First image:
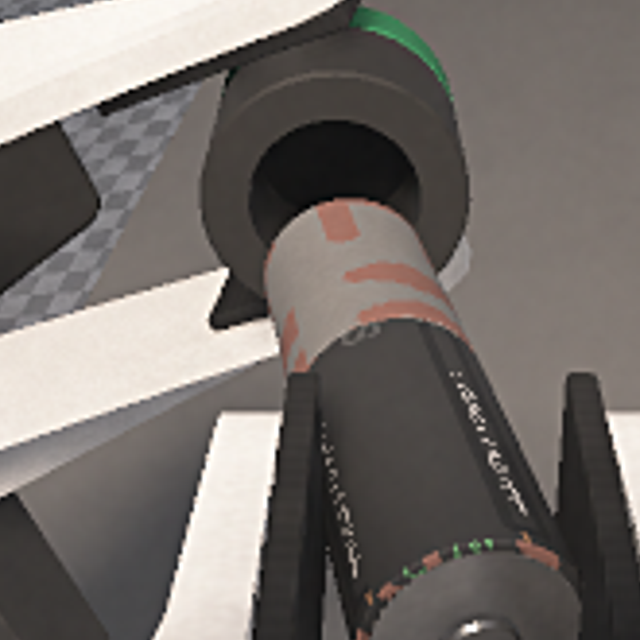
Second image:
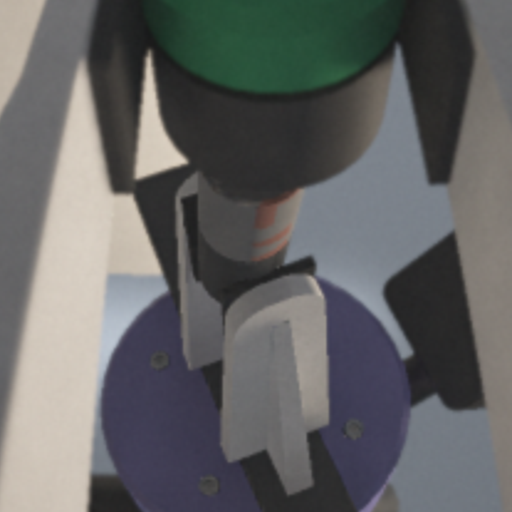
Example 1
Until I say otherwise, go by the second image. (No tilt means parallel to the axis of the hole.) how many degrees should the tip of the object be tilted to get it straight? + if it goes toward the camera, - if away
-8.2°
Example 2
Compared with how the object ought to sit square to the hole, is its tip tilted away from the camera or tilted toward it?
Toward it
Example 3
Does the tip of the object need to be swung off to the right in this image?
No.
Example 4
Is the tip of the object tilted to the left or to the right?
The tip is tilted to the right.
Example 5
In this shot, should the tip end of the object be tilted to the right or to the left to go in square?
It should be tilted to the left.
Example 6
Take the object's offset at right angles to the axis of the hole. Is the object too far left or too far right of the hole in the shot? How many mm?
Left, 2 mm
